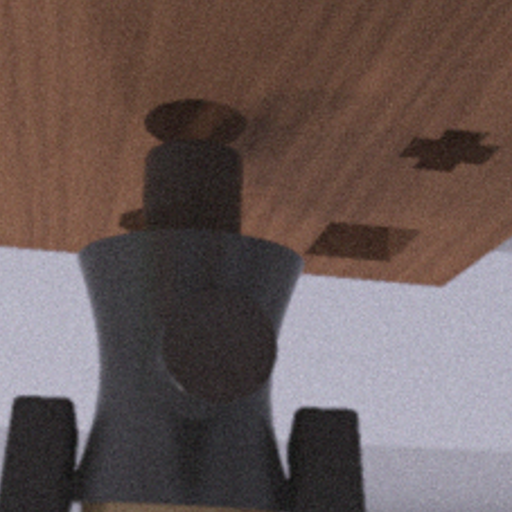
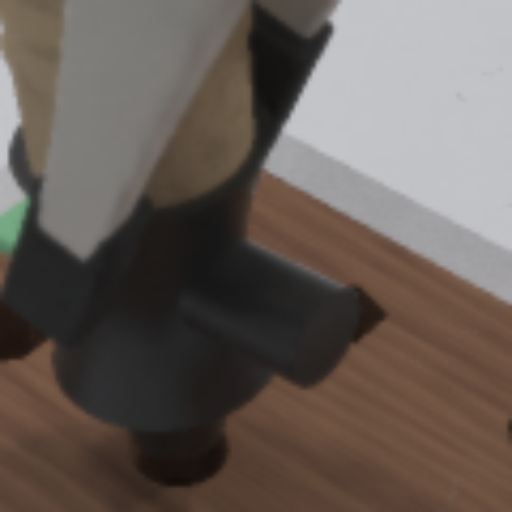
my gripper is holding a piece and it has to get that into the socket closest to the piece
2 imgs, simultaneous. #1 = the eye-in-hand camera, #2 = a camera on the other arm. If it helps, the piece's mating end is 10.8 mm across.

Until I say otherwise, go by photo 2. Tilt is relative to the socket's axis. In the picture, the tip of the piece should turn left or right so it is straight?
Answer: left

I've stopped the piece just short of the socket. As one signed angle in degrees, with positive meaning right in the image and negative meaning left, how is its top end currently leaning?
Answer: -4°

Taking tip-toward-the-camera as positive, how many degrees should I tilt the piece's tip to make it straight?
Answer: -2 degrees

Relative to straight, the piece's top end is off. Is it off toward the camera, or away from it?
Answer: away

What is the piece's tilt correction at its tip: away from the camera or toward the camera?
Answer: The tip needs 2° away from the camera.
